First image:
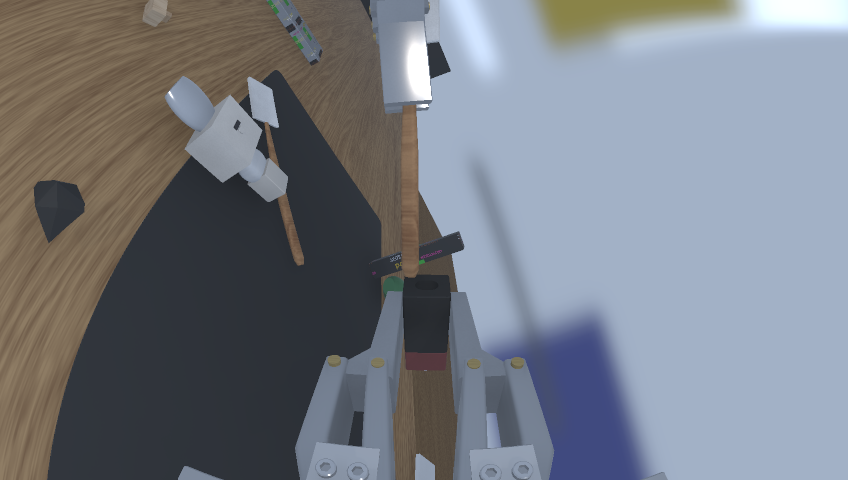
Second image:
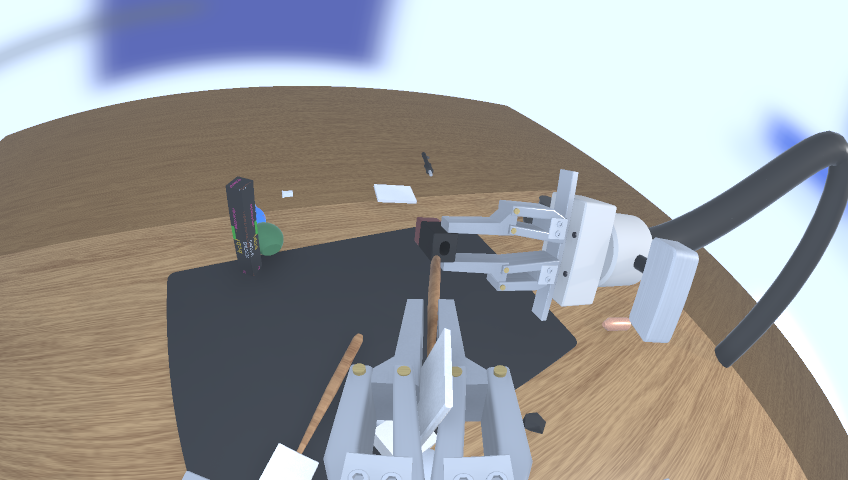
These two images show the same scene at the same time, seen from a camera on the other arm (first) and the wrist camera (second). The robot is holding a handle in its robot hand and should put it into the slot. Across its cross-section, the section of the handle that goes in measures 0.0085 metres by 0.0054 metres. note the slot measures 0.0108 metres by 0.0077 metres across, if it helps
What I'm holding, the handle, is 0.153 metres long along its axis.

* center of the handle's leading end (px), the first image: (410, 276)
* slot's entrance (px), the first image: (426, 285)
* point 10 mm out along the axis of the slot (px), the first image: (426, 266)
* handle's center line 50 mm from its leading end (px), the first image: (409, 170)
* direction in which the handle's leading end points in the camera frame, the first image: [0.00, 0.99, 0.16]
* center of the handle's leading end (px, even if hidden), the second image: (435, 259)
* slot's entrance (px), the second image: (444, 248)
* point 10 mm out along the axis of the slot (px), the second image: (449, 253)
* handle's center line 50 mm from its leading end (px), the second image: (434, 289)
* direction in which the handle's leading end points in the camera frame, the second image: [0.05, -0.28, 0.96]
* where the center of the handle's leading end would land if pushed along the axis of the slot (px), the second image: (435, 258)
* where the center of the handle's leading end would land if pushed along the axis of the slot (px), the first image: (410, 277)
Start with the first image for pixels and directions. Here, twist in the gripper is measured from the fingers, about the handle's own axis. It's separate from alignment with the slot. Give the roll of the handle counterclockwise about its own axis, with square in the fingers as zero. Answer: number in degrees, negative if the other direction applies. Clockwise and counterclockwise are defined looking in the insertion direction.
-24
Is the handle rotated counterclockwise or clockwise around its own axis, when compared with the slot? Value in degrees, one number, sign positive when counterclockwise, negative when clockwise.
-18
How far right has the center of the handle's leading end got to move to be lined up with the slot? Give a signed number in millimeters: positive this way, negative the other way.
8
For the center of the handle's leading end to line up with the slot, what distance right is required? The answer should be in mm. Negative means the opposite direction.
8
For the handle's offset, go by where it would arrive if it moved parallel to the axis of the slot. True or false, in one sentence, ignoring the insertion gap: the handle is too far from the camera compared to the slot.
True, it is too far from the camera.
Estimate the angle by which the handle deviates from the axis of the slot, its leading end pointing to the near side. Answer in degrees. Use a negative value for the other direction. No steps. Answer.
18
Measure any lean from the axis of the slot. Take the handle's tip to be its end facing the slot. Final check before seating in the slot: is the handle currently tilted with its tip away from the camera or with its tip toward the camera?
It is tilted with its tip 18° toward the camera.
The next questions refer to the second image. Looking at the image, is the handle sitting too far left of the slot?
Yes
